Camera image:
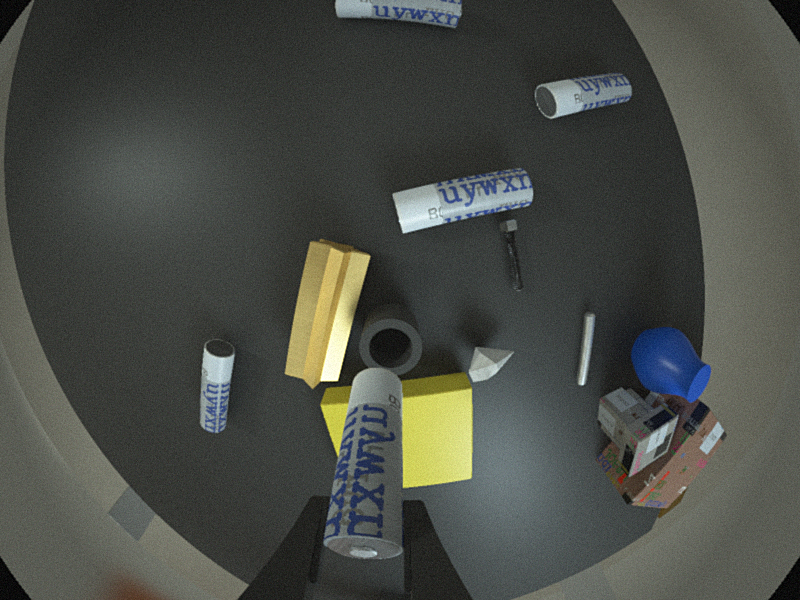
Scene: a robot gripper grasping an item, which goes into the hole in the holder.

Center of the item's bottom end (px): (377, 386)
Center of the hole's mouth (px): (390, 348)
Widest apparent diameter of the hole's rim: 44 px
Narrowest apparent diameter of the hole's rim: 40 px
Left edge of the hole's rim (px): (368, 347)
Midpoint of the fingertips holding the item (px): (366, 502)
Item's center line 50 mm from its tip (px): (367, 490)
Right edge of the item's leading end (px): (402, 388)
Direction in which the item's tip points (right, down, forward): [0.00, -0.40, 0.92]
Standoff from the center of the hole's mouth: 26.8 mm
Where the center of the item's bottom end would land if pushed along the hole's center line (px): (380, 358)
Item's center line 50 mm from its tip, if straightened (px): (368, 476)
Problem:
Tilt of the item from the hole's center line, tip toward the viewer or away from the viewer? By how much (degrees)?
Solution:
Toward, 8.3 deg
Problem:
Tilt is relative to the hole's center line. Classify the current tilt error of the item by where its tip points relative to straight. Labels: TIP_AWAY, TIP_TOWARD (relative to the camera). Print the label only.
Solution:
TIP_TOWARD
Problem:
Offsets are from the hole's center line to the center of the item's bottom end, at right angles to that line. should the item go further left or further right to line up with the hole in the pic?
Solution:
further right
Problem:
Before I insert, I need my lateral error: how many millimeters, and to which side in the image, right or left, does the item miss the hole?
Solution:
4.9 mm, left
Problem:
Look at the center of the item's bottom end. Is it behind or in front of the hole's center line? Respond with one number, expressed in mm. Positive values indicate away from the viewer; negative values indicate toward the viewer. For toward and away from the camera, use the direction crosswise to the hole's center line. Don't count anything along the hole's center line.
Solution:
6.0
